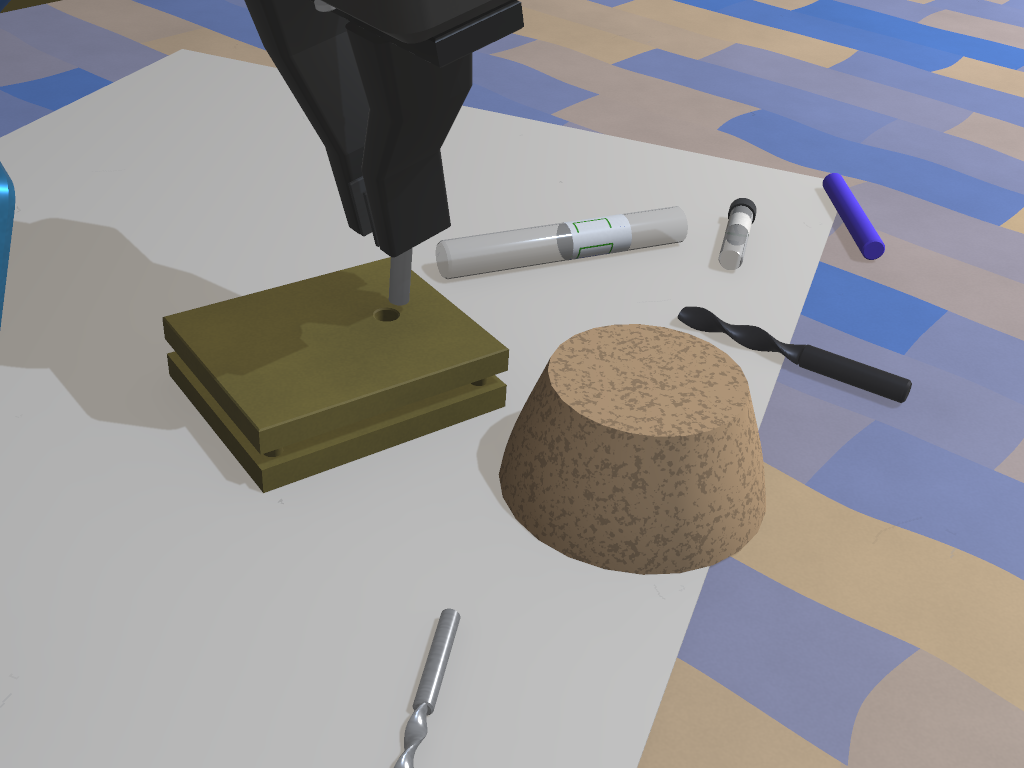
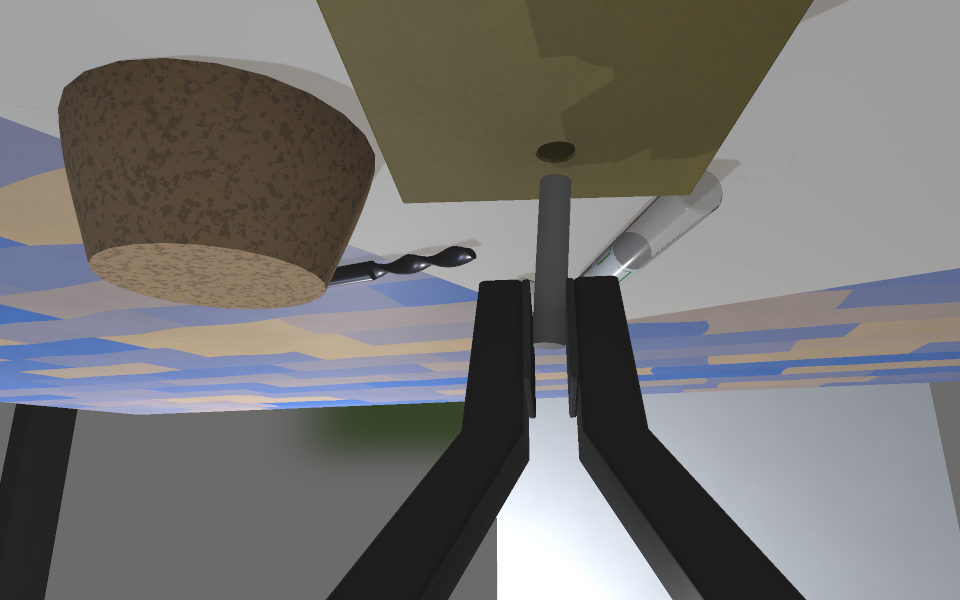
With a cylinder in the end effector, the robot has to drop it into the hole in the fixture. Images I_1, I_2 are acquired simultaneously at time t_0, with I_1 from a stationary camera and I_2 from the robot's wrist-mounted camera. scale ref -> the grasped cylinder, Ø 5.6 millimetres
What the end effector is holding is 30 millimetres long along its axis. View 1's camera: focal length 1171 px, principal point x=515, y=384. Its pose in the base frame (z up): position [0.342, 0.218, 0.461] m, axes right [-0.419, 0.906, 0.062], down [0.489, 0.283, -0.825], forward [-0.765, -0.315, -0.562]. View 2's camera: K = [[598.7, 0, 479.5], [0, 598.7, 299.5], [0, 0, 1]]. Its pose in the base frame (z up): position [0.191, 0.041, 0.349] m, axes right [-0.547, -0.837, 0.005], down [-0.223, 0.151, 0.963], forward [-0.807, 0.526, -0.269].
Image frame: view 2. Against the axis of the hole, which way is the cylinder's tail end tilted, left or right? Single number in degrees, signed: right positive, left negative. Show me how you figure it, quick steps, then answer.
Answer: Leading end at x=555, y=181
20 mm back along its center line: x=550, y=288
If it were straight, that would be at x=560, y=288
The difference has a component of 9.2 px left
At about 5.94 px/mm, that's 9.2 / 5.94 = 1.5 mm
Its tail end leans asin(1.5 / 20) = 4° that way, so its leading end points right
Final answer: -4

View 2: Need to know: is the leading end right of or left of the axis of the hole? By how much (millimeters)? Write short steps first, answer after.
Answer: Leading end at x=555, y=181, hole at x=556, y=152
Gap along the axis ≈ 3.6 mm
Pushed straight in, it lands at x=554, y=163
Its miss has a component of 2.3 px left
Scale that way ≈ 5.71 px/mm
Offset = 2.3 / 5.71 = 0.4 mm
Final answer: 0.4 mm left

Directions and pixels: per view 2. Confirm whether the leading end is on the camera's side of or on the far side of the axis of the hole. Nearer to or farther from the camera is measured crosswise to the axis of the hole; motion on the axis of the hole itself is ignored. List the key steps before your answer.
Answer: View 2: leading end at x=555, y=181, hole at x=556, y=152
View 1: leading end at x=398, y=299, hole at x=386, y=314
Let g be the gap along the axis, d the offset away from view 2's camera, and s the offset to the right in view 2
s ≈ -0.4 mm
In view 2 it looks 5.0 mm out along the axis: 0.87 g + 0.49 d = 5.0
In view 1 it looks 3.4 mm across the axis (right is positive): 0.82 d - 0.57 s = 3.4
Solving: g = 3.6 mm, d = 3.9 mm
Final answer: far side

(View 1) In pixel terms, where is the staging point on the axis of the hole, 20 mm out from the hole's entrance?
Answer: x=386, y=248

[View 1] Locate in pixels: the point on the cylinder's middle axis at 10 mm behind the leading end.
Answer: x=400, y=268

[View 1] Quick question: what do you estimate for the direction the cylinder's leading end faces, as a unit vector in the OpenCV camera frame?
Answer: [-0.11, 0.79, 0.61]

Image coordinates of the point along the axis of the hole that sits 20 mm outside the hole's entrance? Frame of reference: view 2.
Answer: x=561, y=261

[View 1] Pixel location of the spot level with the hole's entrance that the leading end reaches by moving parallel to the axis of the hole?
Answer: x=398, y=311

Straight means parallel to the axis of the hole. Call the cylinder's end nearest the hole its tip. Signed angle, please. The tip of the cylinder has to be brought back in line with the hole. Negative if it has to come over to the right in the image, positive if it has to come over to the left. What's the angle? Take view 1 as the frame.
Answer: -2°

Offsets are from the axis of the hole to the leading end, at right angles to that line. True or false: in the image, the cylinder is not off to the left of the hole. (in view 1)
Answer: True

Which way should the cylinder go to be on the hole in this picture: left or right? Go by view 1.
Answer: left
